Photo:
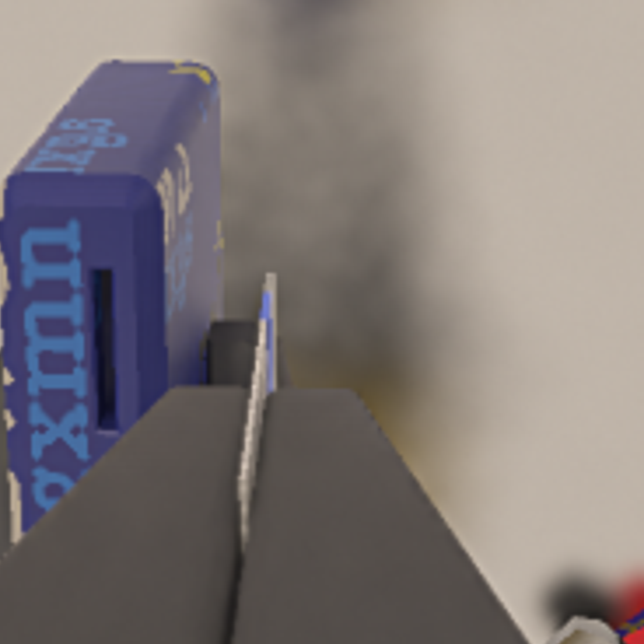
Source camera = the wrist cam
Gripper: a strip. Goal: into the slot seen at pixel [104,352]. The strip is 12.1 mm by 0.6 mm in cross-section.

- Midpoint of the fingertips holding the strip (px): (263, 432)
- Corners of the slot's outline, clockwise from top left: (91, 270), (110, 271), (116, 431), (97, 431)
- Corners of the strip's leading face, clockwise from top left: (266, 273), (274, 273), (275, 423), (268, 423)
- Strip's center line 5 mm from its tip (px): (268, 374)
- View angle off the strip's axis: 22°
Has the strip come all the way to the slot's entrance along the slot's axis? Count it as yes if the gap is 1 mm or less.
Yes
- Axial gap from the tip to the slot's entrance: 0.3 mm
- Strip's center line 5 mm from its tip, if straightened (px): (266, 373)
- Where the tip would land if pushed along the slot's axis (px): (271, 348)
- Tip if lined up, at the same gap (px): (103, 353)
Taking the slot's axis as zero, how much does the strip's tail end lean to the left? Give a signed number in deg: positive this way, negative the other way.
-2
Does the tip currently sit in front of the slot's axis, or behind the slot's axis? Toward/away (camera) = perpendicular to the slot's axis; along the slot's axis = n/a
In front
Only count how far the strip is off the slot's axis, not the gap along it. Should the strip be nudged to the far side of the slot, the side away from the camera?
Yes
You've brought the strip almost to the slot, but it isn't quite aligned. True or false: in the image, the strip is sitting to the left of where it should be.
False
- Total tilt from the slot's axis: 2°
